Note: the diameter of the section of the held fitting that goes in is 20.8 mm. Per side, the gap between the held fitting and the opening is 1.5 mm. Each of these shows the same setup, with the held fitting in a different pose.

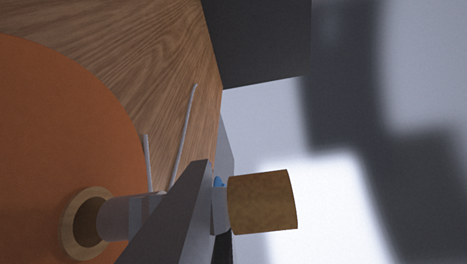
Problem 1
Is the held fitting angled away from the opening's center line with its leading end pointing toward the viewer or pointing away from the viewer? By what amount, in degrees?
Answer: 0°
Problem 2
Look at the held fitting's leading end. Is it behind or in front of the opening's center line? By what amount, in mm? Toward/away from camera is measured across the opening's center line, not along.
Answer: 0.0 mm

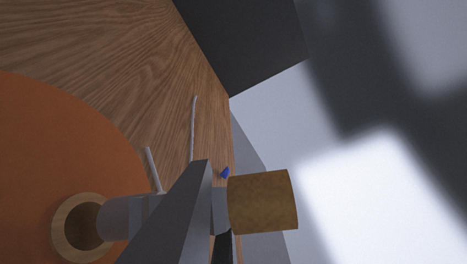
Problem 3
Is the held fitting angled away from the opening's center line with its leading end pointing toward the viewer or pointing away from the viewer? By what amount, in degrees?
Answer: Toward, 7°
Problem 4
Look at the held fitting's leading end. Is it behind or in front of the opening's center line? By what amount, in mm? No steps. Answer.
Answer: Behind, 1.1 mm

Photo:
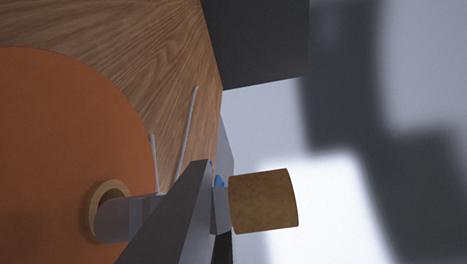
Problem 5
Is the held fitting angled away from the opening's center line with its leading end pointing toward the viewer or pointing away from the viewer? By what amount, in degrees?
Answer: Toward, 2°
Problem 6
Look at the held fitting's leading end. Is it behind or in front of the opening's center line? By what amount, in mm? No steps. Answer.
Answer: In front, 16.6 mm
